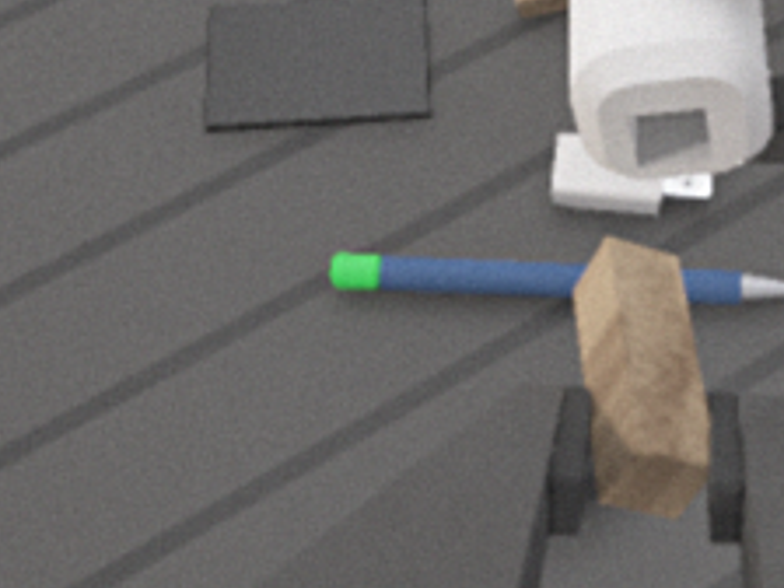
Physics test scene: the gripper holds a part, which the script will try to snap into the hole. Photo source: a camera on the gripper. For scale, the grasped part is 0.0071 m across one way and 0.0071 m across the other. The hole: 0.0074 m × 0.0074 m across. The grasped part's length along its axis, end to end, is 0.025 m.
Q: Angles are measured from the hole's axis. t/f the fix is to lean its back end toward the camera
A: false
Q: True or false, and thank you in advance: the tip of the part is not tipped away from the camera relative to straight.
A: False
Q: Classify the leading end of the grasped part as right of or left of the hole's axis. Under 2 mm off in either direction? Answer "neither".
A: left
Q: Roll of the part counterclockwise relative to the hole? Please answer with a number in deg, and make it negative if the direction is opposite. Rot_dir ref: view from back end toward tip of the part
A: -35.2
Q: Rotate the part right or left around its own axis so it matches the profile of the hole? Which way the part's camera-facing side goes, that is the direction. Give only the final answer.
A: left
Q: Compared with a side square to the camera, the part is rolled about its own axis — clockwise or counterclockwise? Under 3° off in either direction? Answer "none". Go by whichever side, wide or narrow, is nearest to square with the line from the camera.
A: clockwise
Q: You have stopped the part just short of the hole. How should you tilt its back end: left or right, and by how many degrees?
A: Left, 5.3°
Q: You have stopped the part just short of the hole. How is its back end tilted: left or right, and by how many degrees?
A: Right, 5.3°
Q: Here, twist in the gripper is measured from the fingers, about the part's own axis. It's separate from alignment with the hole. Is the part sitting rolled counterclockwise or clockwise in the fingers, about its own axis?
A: clockwise
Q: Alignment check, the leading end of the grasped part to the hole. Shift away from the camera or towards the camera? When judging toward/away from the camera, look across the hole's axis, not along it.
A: towards
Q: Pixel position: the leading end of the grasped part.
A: (625, 272)
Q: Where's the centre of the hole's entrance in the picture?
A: (670, 138)
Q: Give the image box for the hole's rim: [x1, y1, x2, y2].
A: [626, 107, 713, 168]
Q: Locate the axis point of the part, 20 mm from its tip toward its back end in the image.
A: (651, 439)
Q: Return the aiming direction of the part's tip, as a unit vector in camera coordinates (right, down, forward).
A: [-0.11, -0.71, 0.69]
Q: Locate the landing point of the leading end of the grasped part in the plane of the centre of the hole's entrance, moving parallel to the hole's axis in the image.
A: (622, 156)
